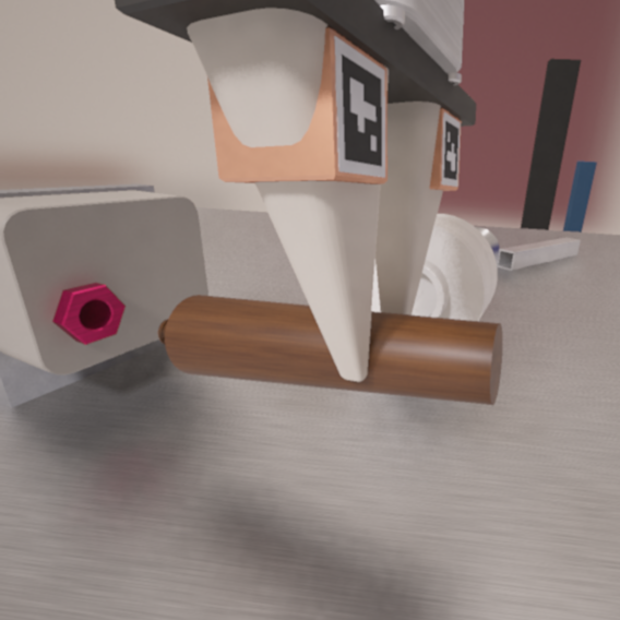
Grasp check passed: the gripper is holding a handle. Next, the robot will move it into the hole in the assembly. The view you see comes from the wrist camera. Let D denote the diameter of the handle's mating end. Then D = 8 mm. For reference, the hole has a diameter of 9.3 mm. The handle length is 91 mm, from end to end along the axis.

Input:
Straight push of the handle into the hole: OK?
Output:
Not yet. Swing the handle's tail end 8° down in the image, pivoting on its tip. Move the handle 1.4 mm down in the image and 1.6 mm toward the camera. Then push it straight in.
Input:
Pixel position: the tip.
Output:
[169, 331]
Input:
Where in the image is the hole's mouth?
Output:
[96, 314]
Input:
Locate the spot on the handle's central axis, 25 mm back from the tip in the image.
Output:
[239, 338]
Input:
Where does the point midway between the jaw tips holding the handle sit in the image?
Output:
[375, 360]
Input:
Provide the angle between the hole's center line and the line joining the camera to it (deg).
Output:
33
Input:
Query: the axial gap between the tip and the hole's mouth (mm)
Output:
29.1
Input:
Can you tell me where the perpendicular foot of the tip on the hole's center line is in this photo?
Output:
[162, 335]
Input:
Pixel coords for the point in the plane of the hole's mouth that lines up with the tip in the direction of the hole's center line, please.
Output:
[103, 312]
